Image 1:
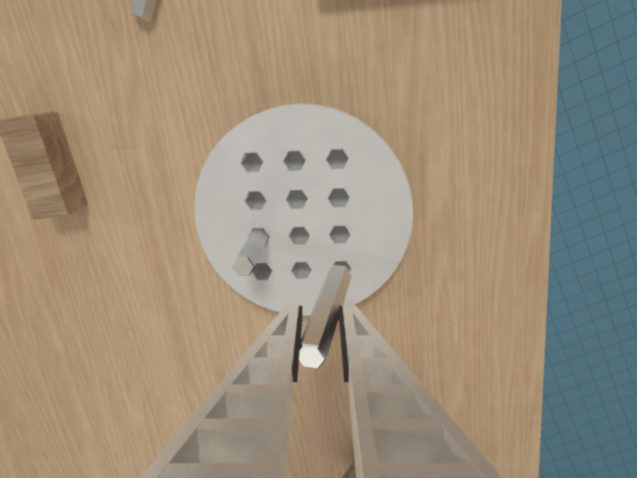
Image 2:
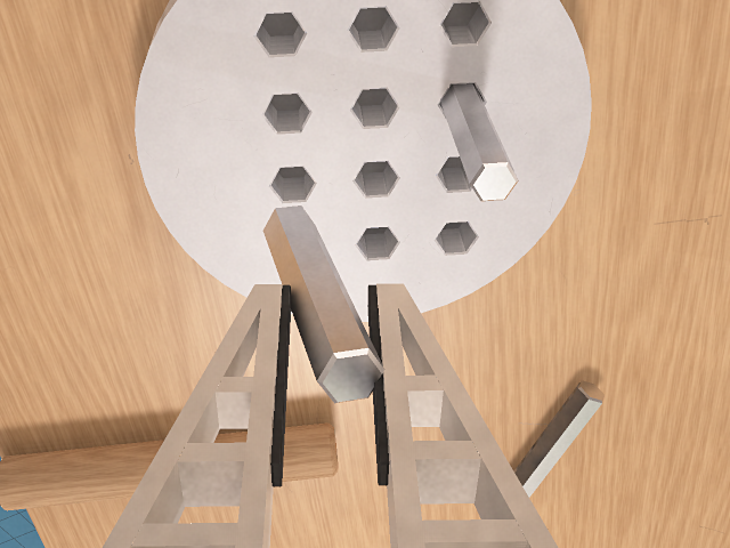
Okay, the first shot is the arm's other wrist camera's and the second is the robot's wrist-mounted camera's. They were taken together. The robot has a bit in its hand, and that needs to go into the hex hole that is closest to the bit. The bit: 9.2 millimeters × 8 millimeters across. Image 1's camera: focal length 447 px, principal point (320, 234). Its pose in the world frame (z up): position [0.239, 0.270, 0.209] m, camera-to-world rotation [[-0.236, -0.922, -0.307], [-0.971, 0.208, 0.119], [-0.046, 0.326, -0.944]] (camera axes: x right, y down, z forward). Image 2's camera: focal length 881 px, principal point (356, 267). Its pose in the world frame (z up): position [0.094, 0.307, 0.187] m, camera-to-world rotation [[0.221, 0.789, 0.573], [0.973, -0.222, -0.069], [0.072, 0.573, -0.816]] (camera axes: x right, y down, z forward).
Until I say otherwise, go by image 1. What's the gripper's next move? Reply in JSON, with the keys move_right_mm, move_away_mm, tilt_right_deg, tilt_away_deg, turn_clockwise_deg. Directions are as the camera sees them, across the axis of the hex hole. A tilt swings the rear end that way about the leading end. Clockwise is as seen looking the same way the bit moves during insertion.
{"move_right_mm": -0.1, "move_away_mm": 0.2, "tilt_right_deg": 10, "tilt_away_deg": -6, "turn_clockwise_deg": -3}
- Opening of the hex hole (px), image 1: (340, 235)
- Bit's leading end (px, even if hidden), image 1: (339, 274)
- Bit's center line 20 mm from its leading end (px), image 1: (328, 304)
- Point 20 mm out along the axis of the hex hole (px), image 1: (339, 250)
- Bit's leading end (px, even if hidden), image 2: (288, 226)
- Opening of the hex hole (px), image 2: (287, 113)
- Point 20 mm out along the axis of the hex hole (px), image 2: (287, 157)
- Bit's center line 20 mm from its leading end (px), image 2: (311, 281)
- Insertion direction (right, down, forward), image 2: [-0.07, -0.57, 0.82]
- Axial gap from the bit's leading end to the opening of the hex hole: 45.0 mm
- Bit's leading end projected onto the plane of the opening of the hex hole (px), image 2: (286, 114)
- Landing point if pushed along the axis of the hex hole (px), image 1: (340, 234)
